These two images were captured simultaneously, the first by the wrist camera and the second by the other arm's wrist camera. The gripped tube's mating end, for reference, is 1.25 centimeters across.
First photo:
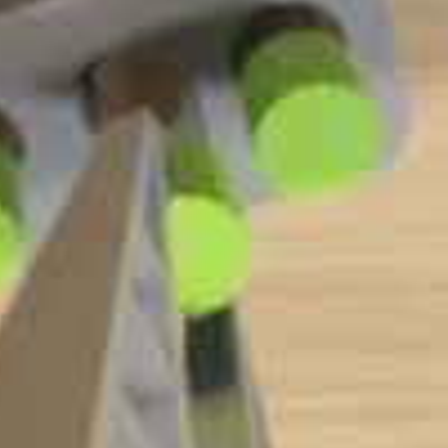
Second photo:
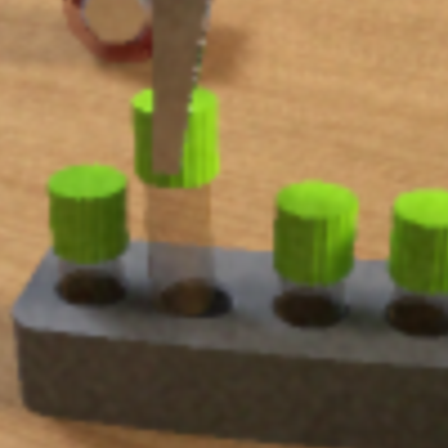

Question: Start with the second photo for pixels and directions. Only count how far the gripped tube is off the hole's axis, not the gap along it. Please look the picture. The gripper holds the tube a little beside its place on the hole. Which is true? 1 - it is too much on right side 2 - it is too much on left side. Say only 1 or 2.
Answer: 2
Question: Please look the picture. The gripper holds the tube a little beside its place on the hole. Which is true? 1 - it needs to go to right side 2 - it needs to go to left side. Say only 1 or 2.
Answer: 1
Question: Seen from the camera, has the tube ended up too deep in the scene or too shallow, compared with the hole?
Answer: Too shallow
